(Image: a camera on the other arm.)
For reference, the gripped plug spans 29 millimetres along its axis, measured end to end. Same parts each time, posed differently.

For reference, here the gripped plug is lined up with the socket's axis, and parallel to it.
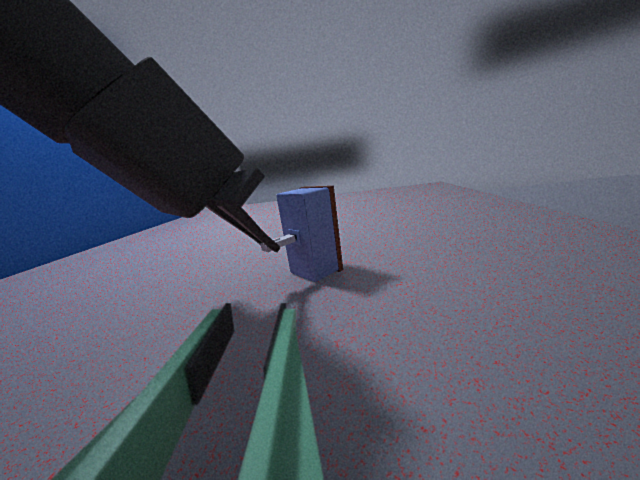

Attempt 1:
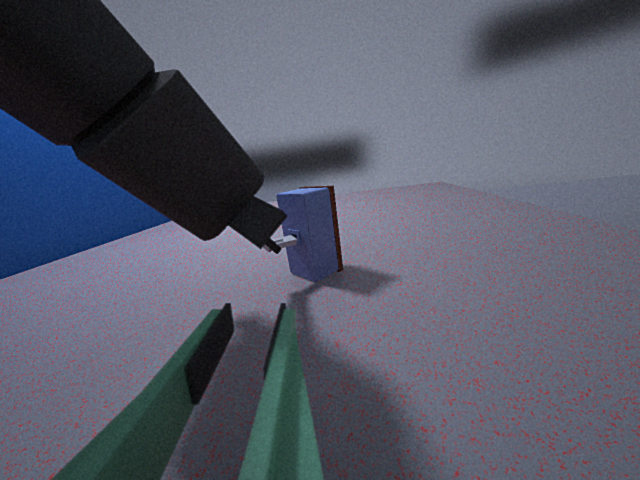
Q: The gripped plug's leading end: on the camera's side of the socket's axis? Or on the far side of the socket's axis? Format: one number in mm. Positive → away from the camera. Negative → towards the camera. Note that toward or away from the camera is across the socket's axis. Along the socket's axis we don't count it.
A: +0.6
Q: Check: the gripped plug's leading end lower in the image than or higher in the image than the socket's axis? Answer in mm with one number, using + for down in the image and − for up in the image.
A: +2.1
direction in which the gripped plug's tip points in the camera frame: [0.73, -0.19, 0.65]
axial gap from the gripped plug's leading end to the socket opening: 0.5 mm

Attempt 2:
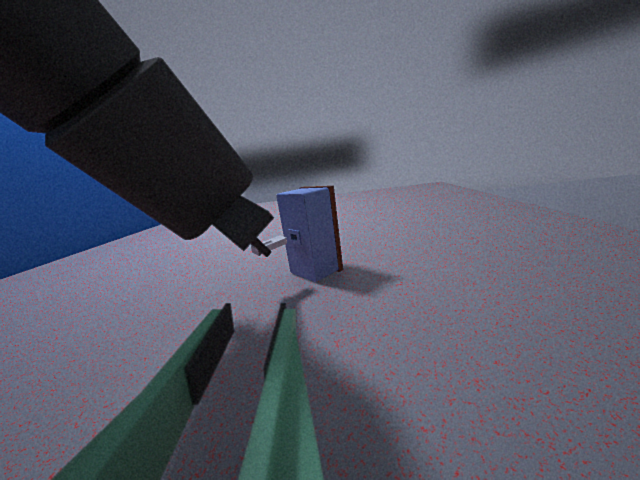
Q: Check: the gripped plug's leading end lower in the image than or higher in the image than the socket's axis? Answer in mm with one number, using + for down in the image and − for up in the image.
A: -1.4
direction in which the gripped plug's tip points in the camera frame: [0.70, -0.32, 0.63]
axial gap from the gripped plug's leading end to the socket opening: 10.6 mm

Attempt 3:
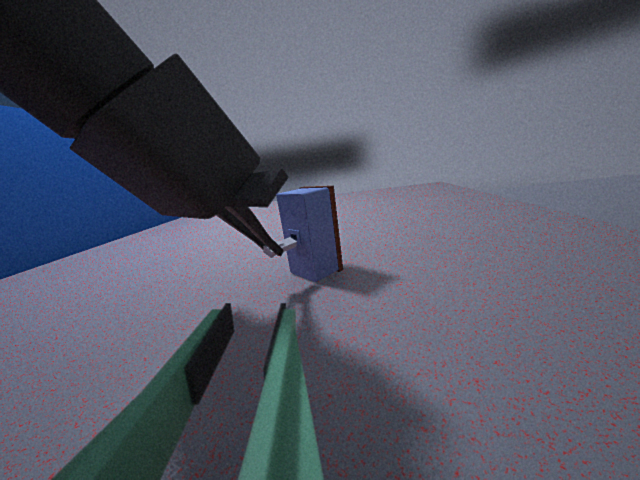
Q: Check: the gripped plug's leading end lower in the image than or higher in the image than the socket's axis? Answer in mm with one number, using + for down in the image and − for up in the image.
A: +3.7
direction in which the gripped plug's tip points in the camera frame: [0.64, -0.28, 0.71]
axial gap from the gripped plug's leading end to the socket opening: 2.2 mm

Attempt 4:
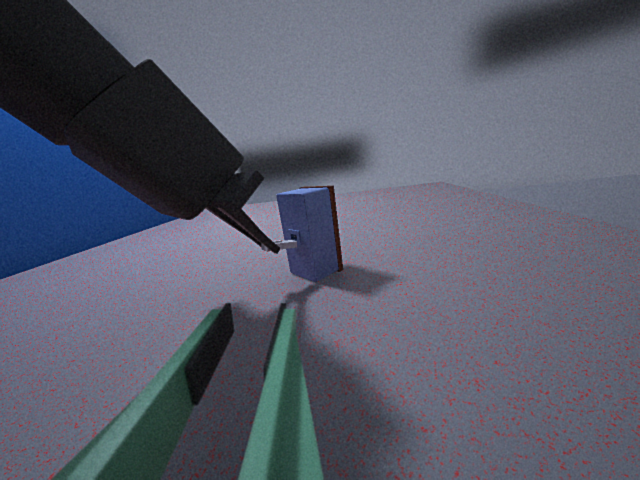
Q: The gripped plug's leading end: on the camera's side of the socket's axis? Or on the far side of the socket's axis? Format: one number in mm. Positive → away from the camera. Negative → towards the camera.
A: -0.2
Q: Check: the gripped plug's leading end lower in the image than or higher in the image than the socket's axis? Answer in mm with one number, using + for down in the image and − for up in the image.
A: +5.5
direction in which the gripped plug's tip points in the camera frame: [0.78, -0.09, 0.62]
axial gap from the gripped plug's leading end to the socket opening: 2.1 mm

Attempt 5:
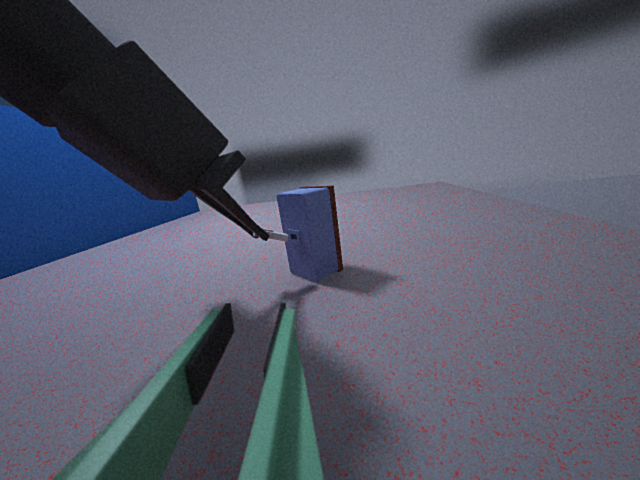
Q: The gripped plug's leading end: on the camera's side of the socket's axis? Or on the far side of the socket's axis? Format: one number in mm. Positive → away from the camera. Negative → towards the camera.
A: +1.9
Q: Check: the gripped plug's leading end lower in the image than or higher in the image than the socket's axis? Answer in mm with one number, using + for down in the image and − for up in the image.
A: -1.8
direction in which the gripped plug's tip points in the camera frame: [0.89, 0.16, 0.43]
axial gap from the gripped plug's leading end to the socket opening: 5.9 mm

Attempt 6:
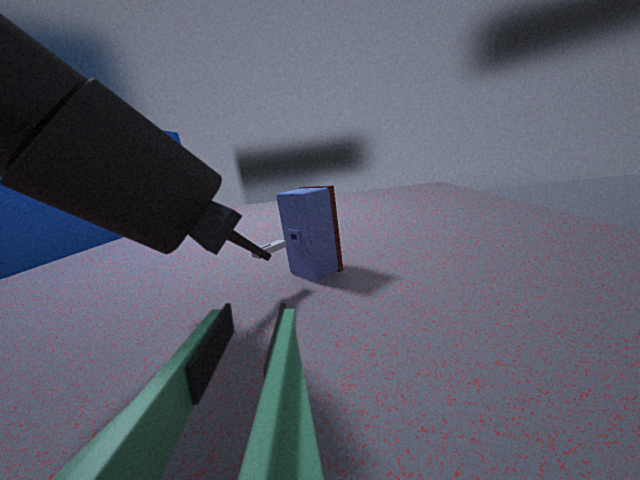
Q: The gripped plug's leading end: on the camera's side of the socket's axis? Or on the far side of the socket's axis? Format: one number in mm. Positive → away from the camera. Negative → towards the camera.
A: +0.5
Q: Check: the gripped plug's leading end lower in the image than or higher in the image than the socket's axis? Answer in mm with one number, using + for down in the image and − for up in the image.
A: +1.5
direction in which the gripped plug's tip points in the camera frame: [0.65, -0.31, 0.69]
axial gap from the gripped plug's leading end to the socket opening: 12.3 mm

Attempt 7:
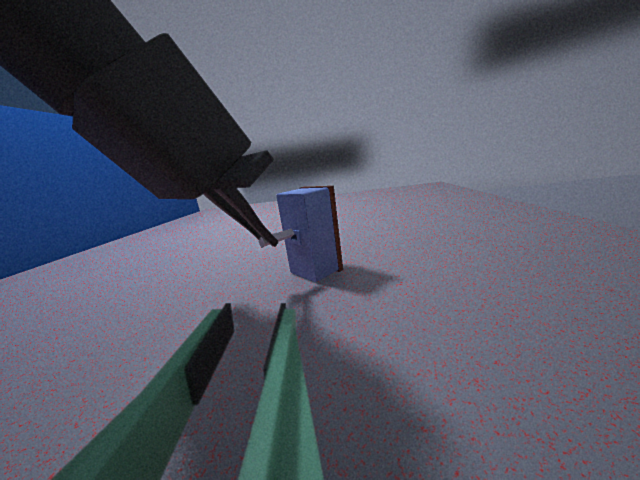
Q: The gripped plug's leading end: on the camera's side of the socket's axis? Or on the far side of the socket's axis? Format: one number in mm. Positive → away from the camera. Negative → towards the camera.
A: -3.6
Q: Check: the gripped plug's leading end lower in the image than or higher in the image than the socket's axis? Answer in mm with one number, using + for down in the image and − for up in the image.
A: -4.4
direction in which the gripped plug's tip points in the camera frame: [0.76, -0.29, 0.57]
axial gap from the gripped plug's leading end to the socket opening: 3.3 mm
